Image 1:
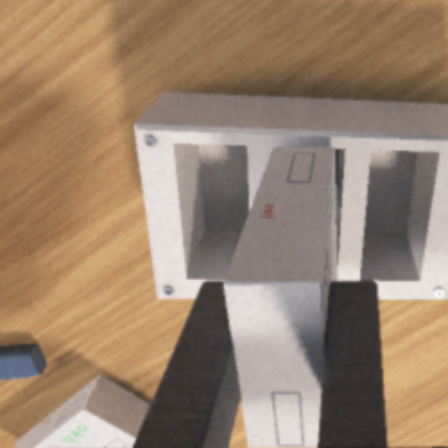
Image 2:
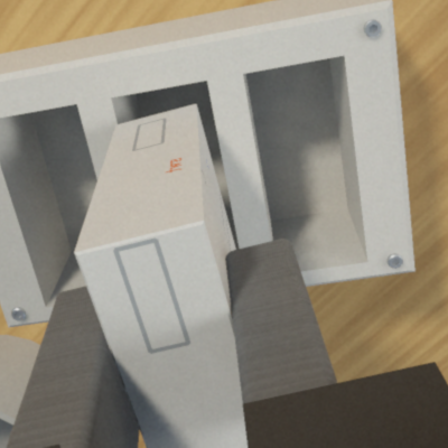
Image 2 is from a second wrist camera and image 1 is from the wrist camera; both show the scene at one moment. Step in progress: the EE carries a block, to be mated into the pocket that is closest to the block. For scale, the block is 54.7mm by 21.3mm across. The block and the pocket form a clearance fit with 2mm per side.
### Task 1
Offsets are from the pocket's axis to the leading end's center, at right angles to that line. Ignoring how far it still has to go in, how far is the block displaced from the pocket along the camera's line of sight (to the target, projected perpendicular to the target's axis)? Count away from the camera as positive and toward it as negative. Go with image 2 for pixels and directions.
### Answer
+3.4 mm

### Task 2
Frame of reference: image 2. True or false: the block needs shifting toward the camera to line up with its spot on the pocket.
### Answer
True

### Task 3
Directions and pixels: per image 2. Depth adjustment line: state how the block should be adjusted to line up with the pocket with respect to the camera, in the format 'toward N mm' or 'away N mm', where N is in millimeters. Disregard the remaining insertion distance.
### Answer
toward 3.4 mm

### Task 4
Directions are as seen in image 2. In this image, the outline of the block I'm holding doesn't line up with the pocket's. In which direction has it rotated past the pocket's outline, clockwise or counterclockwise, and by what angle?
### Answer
Counterclockwise, 4°.

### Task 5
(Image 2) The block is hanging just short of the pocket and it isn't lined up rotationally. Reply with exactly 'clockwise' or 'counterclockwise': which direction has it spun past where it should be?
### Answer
counterclockwise

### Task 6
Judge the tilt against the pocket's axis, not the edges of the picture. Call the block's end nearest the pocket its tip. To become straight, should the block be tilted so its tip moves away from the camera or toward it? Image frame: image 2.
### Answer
It should be tilted so its tip moves toward the camera.

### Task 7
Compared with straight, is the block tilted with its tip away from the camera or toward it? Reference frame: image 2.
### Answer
It's tilted with its tip away from the camera.

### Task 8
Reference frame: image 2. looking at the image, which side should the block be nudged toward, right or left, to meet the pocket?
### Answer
left

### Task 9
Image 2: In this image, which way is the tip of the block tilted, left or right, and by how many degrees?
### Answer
Left, 3 degrees

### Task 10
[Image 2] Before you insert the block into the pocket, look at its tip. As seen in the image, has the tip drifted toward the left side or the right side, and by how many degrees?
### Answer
The left side, 3 degrees
